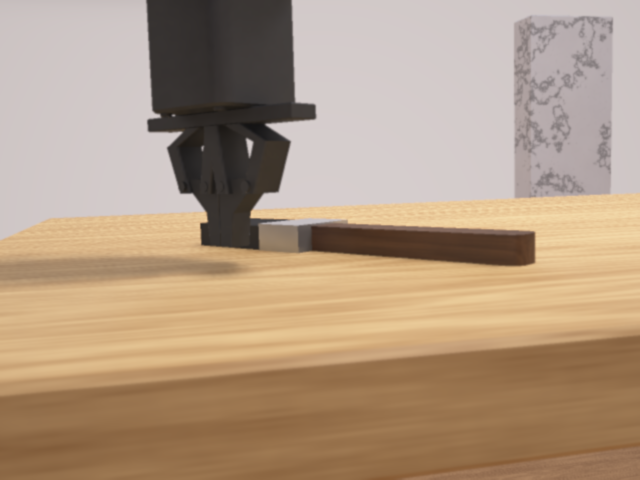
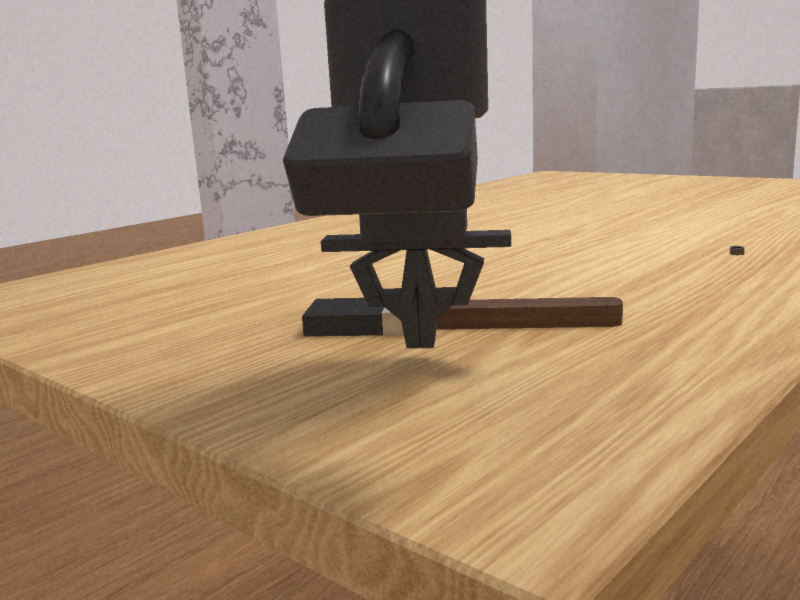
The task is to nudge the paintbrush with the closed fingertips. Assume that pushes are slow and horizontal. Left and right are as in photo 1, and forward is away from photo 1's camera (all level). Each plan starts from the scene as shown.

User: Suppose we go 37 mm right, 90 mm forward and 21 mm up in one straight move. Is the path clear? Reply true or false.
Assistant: true

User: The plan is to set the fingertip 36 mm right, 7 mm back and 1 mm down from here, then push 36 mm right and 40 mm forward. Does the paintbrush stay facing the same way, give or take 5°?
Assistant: No

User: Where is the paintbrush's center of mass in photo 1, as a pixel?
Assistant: (329, 236)
